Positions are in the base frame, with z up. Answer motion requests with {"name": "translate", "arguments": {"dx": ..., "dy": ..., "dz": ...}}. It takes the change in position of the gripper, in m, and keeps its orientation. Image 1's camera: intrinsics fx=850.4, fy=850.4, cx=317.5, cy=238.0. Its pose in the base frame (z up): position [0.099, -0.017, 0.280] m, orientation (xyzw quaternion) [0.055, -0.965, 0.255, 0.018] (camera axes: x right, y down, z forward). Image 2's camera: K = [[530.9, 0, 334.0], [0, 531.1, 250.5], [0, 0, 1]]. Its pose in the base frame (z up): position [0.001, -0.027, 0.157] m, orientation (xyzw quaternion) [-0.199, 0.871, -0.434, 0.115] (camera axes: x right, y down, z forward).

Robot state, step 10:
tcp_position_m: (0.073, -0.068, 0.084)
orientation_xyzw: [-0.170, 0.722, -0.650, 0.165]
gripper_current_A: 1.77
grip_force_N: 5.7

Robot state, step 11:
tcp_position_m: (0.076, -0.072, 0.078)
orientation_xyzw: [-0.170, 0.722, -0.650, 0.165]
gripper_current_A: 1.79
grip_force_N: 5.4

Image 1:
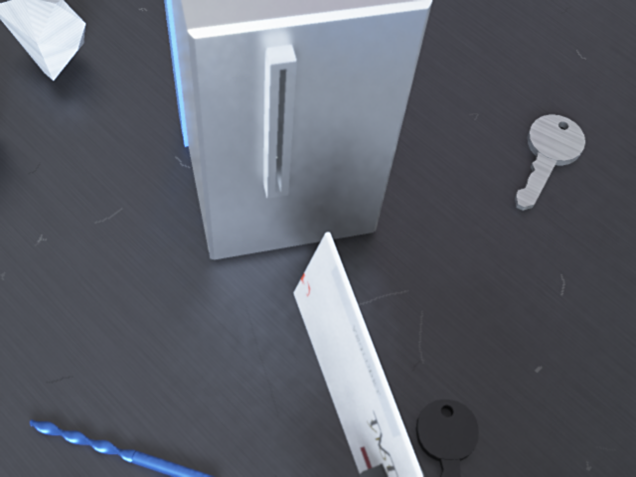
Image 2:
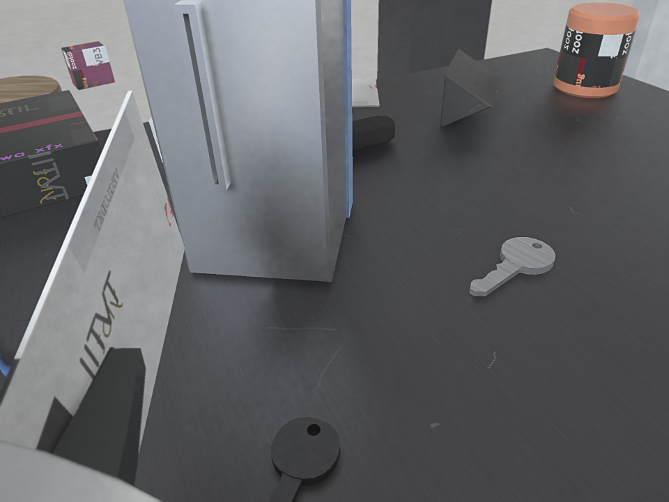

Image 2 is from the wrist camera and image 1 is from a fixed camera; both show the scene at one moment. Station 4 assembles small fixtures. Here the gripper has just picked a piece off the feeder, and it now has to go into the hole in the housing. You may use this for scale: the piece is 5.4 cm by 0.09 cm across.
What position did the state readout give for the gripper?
(0.076, -0.072, 0.078)
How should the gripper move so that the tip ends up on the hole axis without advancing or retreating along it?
{"name": "translate", "arguments": {"dx": 0.000, "dy": 0.000, "dz": 0.006}}
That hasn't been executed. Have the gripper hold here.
{"name": "translate", "arguments": {"dx": 0.000, "dy": 0.000, "dz": 0.000}}
